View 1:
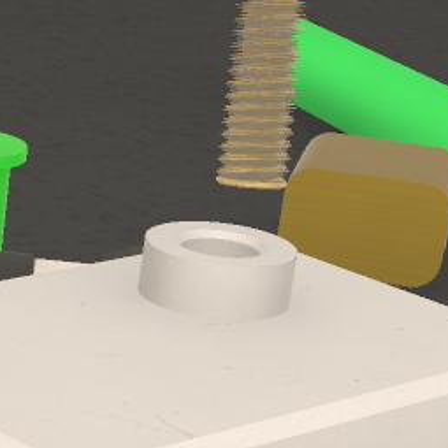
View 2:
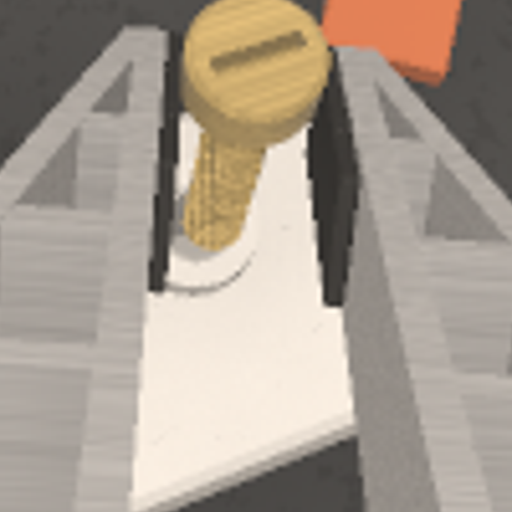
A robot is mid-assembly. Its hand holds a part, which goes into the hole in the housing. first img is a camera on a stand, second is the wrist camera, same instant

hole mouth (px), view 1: (221,243)
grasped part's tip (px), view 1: (251,184)
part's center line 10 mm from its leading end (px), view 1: (261,93)
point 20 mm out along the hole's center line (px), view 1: (247,66)
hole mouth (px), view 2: (195,223)
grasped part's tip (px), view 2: (212,222)
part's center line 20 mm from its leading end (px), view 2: (229,161)
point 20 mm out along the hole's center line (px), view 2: (204,187)
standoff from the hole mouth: 7.2 mm
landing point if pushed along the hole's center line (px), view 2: (209,234)
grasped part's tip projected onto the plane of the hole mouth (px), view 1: (241,247)
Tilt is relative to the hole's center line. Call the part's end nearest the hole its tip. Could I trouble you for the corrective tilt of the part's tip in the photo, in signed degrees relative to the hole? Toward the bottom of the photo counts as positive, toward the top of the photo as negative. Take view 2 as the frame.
-9°
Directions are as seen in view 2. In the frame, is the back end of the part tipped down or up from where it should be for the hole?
up
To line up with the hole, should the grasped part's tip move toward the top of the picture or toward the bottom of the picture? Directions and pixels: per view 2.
up
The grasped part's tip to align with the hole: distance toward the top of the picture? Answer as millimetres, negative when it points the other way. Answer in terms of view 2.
1.4
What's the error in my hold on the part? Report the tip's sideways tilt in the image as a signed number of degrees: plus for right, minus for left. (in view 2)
-2°
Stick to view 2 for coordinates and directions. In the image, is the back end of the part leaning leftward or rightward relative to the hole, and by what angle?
Rightward, 2°
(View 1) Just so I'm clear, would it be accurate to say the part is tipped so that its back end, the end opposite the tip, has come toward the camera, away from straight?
No
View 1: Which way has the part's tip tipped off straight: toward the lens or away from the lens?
Toward the lens, by 9°.
